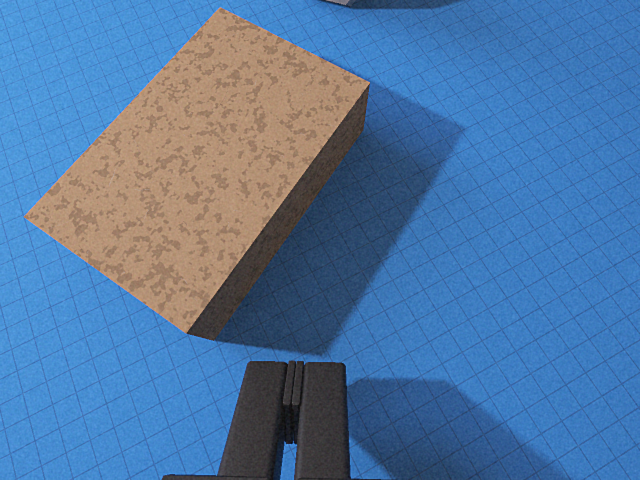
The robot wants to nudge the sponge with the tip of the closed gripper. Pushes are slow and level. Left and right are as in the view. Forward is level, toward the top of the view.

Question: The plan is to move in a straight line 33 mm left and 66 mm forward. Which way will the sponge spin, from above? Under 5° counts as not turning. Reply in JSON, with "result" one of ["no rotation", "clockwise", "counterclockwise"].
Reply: {"result": "clockwise"}
